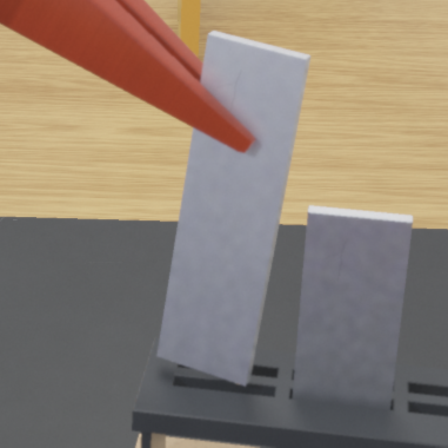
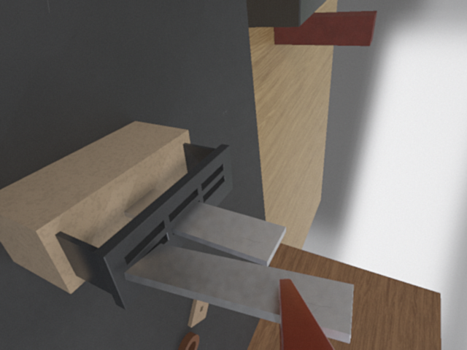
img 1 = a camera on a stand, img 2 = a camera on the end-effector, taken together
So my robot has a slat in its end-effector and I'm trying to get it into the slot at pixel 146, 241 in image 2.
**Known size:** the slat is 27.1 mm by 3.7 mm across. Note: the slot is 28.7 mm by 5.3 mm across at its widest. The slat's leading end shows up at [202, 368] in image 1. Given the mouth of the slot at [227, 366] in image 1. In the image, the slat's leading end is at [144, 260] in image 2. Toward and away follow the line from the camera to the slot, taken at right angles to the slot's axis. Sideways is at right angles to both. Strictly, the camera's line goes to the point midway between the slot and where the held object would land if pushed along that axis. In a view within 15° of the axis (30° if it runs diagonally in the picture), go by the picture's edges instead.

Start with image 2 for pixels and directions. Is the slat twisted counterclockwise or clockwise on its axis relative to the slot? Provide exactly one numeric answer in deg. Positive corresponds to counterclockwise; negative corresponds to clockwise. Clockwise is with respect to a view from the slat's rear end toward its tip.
-14
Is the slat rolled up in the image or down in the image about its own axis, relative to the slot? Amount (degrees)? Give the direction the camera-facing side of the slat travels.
up, 14°
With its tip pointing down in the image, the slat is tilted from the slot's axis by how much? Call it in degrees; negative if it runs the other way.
7
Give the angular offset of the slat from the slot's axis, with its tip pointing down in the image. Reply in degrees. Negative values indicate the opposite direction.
7
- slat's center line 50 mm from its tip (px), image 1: [230, 207]
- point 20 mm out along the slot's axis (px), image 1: [231, 306]
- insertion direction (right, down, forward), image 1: [-0.04, 0.90, 0.43]
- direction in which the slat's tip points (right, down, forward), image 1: [-0.15, 0.92, 0.37]
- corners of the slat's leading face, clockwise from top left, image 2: [124, 272], [160, 243], [161, 249], [125, 279]
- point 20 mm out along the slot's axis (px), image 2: [178, 253]
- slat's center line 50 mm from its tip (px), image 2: [236, 282]
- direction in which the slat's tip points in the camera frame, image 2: [-0.92, -0.09, 0.38]
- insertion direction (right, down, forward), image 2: [-0.88, -0.20, 0.42]
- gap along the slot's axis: 2.4 mm
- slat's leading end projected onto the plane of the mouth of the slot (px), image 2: [140, 258]
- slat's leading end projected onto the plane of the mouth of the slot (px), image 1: [202, 375]
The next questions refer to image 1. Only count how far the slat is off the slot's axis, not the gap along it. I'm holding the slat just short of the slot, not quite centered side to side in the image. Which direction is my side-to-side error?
Leftward.
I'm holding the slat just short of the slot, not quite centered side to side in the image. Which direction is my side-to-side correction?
Rightward.
